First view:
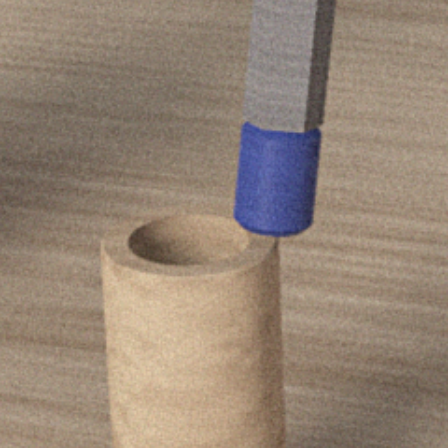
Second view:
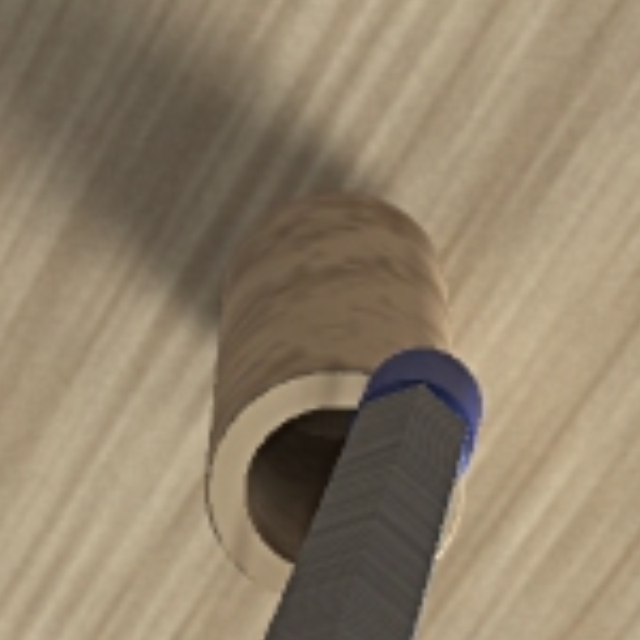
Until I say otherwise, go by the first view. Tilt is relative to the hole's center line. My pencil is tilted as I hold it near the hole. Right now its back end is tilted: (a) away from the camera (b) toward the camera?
a

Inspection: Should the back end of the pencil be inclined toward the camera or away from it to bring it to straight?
The back end should be inclined 8° toward the camera.

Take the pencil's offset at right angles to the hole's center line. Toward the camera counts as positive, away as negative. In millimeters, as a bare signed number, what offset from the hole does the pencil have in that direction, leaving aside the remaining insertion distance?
5.7

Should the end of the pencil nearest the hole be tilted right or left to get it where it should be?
right

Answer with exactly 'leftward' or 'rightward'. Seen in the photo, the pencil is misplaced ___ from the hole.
rightward
